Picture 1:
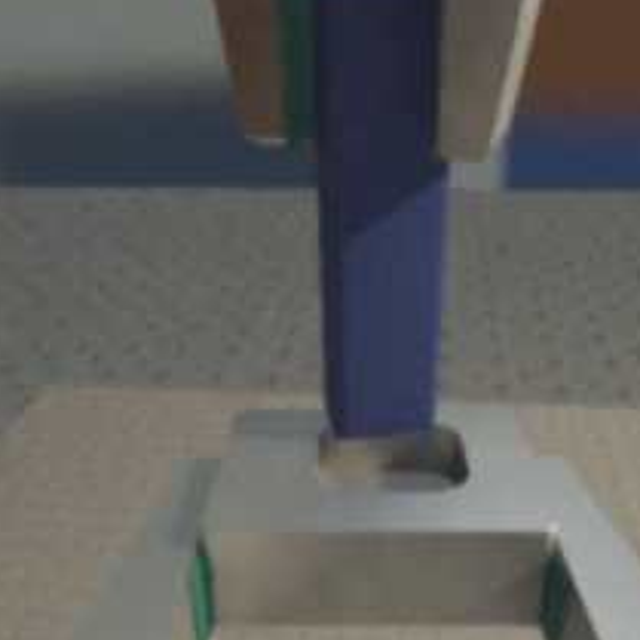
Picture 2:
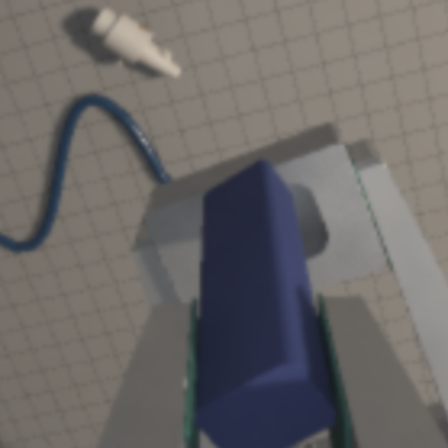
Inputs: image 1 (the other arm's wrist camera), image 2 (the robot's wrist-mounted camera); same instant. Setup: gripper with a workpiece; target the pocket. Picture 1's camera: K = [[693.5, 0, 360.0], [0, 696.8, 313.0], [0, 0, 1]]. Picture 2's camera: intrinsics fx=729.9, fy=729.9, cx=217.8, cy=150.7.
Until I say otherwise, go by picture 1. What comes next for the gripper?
Swing the workpiece's tail end 5.9 deg farther from the camera, pivoting on its tip. Roll it 12.2 deg clockwise, as seen from its tail end. Shift the workpiece 2 mm right and 10 mm closer to the camera. Then push it straight in.
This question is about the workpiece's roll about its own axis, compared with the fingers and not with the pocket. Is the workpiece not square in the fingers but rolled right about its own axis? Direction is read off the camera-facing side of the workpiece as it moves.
yes
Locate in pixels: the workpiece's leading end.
[378, 412]
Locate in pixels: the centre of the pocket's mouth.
[391, 454]
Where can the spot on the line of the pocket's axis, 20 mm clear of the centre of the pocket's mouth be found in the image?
[393, 332]
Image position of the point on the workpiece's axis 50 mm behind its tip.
[382, 95]
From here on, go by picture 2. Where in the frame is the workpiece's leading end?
[248, 198]
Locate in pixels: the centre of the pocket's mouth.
[271, 230]
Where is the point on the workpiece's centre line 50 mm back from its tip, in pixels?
[260, 352]
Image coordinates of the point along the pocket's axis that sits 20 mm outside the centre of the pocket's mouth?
[275, 274]
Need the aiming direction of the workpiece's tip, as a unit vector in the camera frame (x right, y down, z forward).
[0.00, -0.40, 0.92]
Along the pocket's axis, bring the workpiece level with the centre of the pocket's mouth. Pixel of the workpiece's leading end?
[248, 195]
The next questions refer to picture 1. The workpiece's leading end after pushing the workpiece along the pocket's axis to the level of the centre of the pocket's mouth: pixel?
[378, 421]
